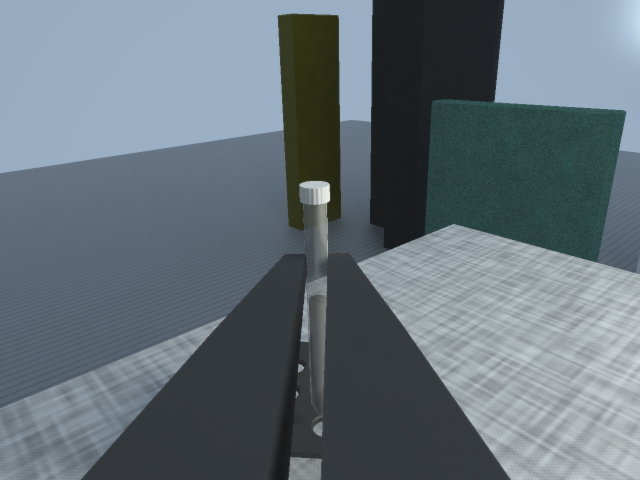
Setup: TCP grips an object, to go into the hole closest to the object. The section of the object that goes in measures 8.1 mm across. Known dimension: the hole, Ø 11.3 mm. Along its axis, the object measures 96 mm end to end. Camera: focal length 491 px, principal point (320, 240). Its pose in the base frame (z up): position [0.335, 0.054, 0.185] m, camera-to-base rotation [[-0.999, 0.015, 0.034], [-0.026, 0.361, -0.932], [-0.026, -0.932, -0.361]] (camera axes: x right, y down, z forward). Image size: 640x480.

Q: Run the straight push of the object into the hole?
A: No. Shift the object 2 mm to the right. Then guide it straight in.

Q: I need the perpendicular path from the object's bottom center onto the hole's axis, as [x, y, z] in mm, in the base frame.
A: [-1.8, -0.1, 0.0]

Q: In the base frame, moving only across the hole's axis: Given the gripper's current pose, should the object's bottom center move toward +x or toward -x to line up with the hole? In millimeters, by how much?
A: 2 mm -x

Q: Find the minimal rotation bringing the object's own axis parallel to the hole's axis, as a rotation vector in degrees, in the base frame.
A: [0, 0, 0]

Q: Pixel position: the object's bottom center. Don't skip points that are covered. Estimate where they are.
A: (321, 415)

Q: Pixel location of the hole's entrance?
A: (326, 425)

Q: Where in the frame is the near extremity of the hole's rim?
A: (326, 435)

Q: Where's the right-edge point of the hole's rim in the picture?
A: (340, 424)

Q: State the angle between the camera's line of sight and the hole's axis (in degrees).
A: 48

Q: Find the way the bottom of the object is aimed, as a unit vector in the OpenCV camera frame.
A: [0.03, 0.93, 0.36]

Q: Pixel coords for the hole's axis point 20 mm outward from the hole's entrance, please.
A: (325, 384)

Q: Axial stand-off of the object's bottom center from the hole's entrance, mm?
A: 5 mm

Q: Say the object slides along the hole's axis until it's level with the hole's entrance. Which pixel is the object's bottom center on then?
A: (321, 425)
